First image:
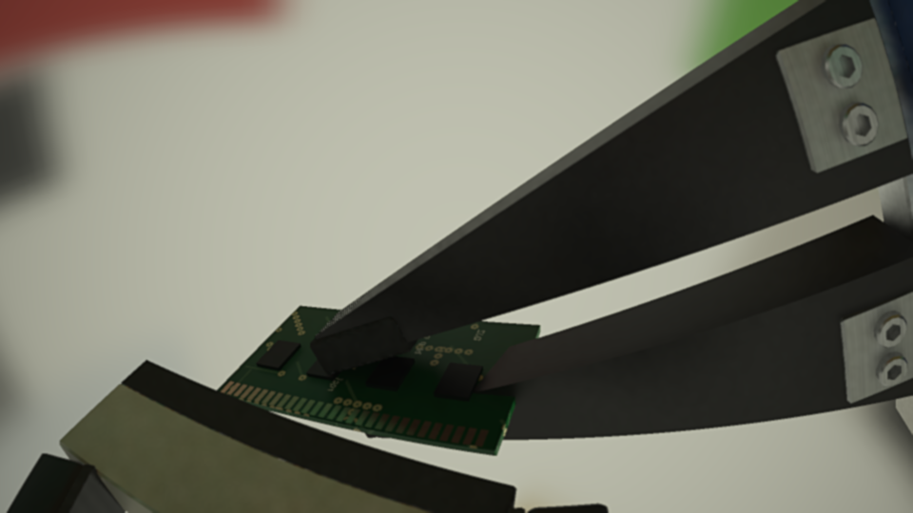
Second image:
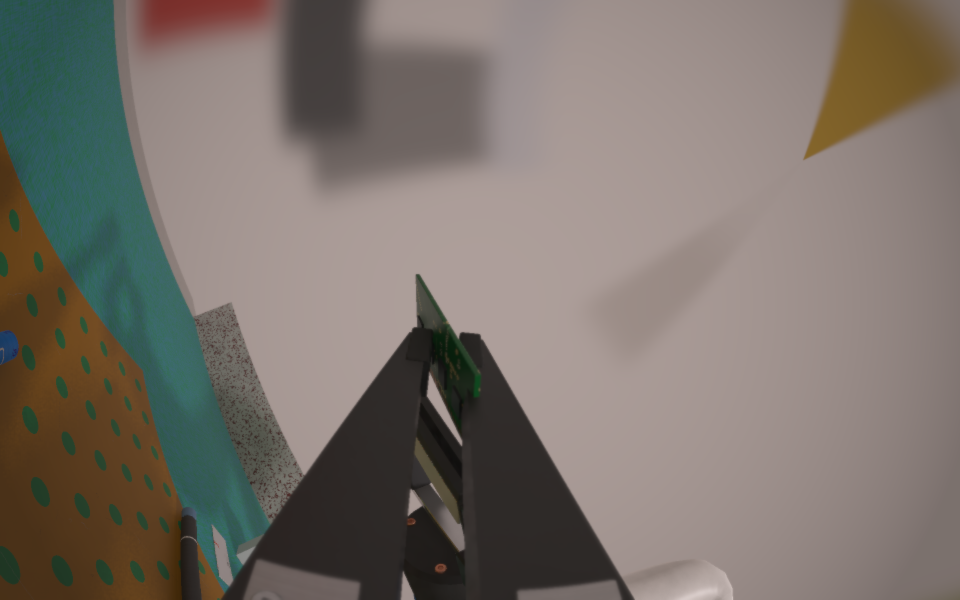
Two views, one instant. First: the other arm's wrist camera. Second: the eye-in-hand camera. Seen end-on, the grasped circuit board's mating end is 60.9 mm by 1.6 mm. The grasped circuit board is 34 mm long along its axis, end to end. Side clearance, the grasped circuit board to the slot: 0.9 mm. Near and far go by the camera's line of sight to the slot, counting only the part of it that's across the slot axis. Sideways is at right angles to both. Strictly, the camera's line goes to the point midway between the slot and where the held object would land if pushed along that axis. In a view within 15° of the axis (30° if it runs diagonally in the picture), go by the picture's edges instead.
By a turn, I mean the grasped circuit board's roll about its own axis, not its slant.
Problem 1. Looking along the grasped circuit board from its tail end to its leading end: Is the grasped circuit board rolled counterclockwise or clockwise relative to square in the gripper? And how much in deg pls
counterclockwise, 20 degrees

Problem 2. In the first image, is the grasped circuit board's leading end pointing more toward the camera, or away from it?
toward

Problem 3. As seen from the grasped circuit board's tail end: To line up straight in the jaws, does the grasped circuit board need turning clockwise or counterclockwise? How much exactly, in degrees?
clockwise, 20 degrees
